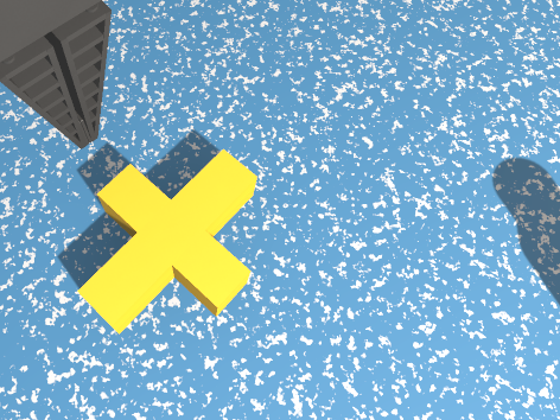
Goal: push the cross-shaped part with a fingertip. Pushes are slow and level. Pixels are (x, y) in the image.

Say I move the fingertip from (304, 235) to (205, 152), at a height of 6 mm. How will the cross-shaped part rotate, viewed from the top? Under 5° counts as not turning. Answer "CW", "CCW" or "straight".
CCW
